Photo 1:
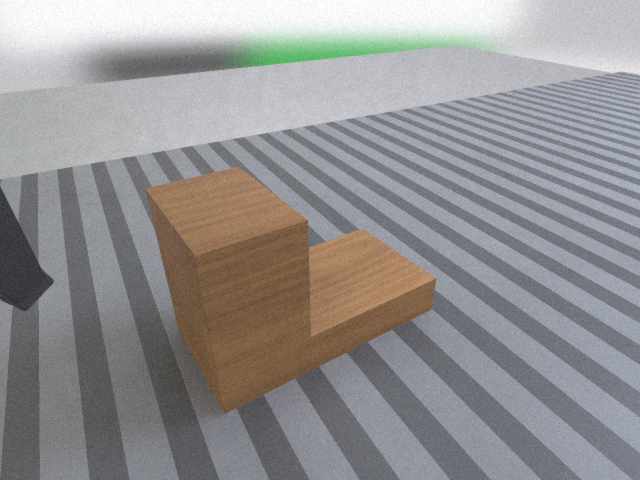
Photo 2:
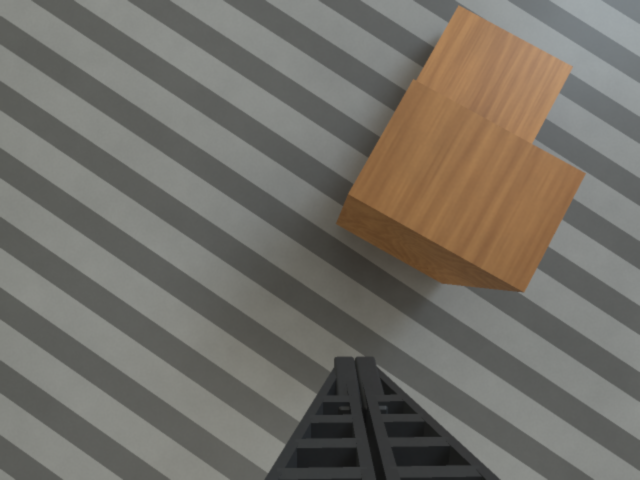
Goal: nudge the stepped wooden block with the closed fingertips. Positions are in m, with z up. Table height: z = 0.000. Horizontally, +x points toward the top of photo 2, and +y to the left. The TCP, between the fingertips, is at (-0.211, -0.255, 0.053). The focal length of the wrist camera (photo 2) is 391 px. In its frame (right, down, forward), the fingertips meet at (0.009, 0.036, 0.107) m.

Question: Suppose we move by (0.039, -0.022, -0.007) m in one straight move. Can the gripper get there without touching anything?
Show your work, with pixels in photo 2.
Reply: Path of the gripper's tip: (353, 372) to (423, 232)
Height above the table: 0.053 m to 0.046 m
After 0.035 m, a finger hits the stepped wooden block at (426, 247).
Answer: No.

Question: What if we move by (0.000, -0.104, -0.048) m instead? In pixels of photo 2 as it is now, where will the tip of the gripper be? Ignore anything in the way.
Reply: (603, 340)

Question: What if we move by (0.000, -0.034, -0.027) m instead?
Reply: (447, 352)

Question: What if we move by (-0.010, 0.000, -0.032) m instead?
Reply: (345, 378)
